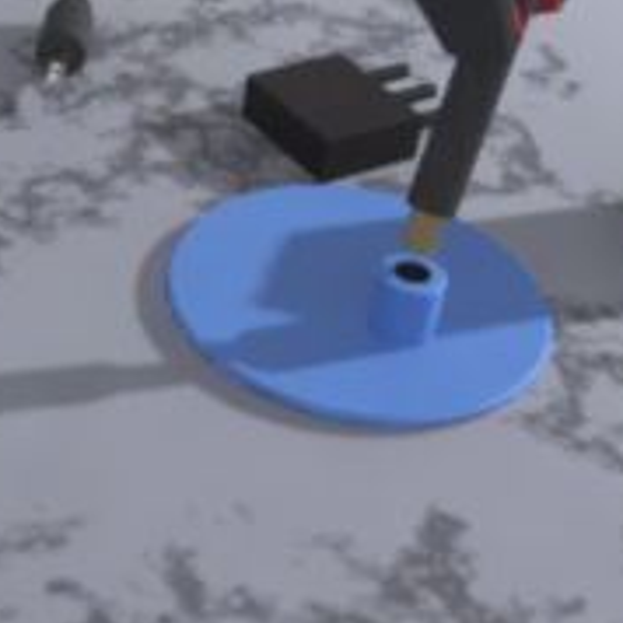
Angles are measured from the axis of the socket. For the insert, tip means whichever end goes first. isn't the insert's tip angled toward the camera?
yes
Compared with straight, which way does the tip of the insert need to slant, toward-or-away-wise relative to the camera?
Away from the camera
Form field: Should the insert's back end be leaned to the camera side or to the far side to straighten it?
The back end should be leaned 18° to the camera side.
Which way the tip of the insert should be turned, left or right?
It should be turned to the right.
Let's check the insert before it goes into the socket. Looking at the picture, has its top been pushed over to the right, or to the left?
Right
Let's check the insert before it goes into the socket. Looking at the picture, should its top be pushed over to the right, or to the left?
Left
